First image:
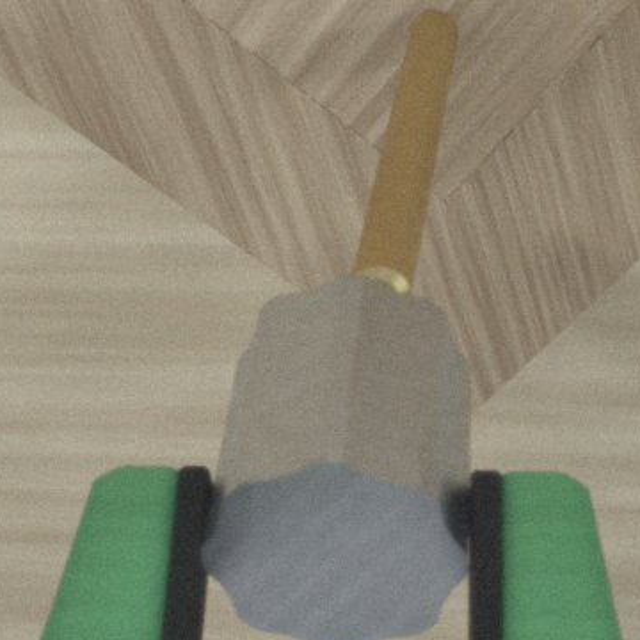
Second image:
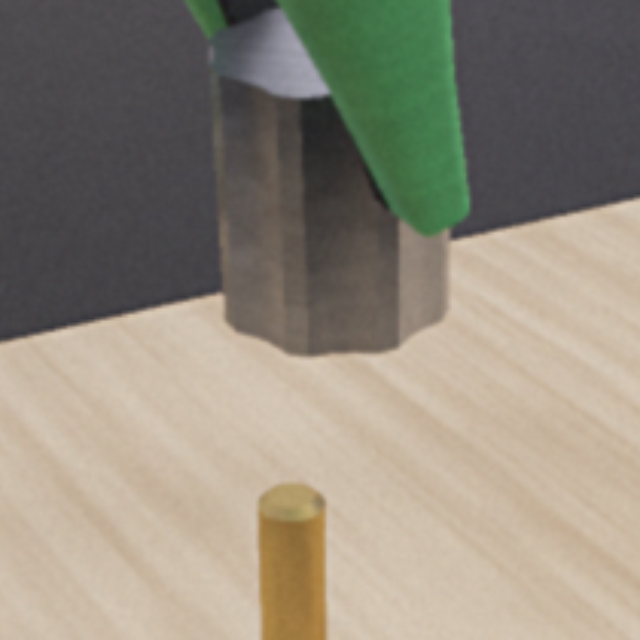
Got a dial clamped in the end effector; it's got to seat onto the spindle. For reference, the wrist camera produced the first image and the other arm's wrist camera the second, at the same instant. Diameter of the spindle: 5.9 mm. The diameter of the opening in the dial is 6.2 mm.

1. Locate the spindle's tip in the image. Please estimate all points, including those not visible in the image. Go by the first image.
(378, 299)
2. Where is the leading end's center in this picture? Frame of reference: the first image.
(354, 369)
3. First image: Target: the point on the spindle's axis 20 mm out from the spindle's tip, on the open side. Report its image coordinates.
(350, 430)
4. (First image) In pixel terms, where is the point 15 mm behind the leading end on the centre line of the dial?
(341, 494)
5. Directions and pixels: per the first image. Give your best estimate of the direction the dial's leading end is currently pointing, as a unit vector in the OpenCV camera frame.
[0.05, -0.69, 0.72]
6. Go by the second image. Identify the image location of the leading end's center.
(335, 302)
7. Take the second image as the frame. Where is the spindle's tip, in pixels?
(291, 494)
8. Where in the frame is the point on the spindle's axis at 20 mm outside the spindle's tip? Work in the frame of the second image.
(287, 282)
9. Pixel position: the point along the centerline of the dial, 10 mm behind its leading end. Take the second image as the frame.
(332, 193)
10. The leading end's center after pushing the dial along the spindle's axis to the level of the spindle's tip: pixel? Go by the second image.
(336, 483)
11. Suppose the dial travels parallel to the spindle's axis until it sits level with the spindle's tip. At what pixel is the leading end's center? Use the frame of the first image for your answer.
(379, 259)
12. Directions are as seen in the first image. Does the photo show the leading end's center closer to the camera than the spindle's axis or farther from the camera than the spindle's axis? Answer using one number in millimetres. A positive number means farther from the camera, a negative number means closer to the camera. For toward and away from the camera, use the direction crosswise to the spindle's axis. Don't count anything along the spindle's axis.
-4.2
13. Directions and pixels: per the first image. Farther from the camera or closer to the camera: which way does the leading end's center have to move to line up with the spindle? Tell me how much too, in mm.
4.2 mm farther
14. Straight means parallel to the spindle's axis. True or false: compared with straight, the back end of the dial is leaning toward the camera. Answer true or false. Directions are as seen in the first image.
false
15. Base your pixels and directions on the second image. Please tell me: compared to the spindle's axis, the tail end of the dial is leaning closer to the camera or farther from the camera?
closer
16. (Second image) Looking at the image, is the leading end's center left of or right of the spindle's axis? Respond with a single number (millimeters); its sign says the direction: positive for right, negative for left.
3.9
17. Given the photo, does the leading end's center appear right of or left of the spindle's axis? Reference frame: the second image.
right
